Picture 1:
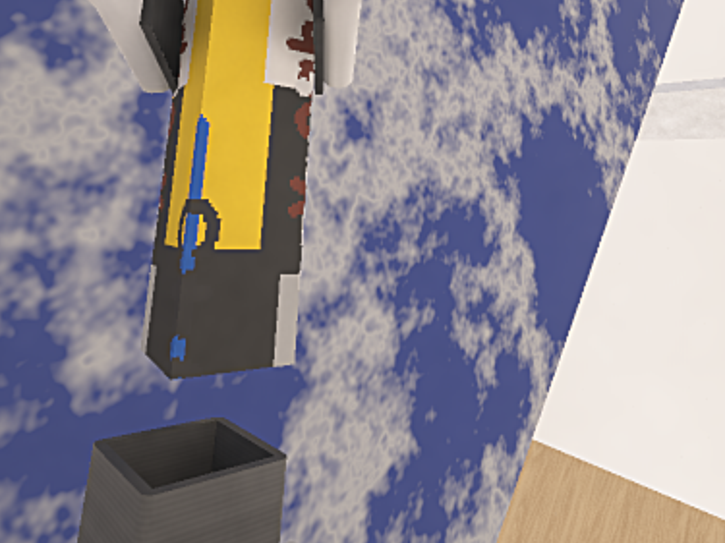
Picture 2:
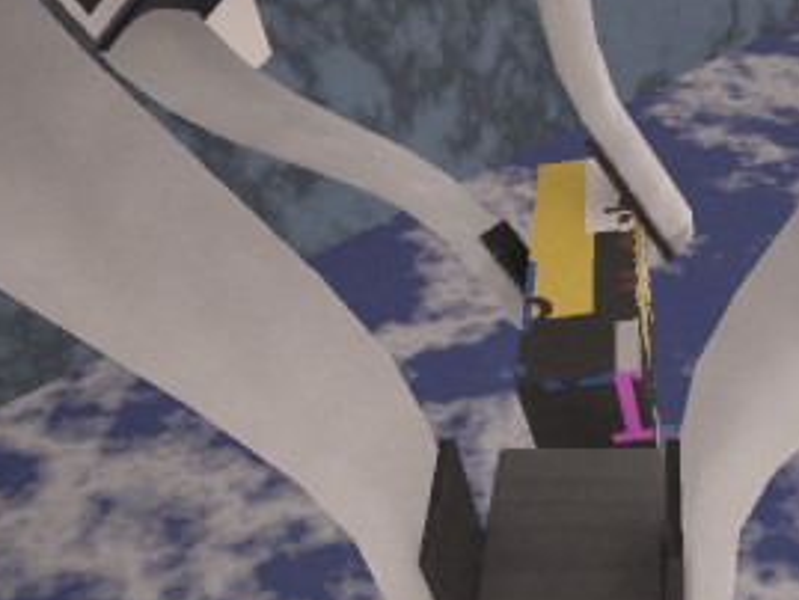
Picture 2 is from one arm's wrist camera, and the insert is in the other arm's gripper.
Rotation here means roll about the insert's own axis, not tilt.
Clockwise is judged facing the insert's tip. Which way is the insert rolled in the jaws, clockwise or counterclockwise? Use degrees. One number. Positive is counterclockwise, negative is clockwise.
-28.4
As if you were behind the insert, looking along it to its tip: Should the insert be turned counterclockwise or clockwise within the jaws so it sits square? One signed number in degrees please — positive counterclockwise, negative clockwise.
-28.4
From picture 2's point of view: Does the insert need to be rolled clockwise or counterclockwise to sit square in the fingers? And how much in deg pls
Counterclockwise, 28.4°
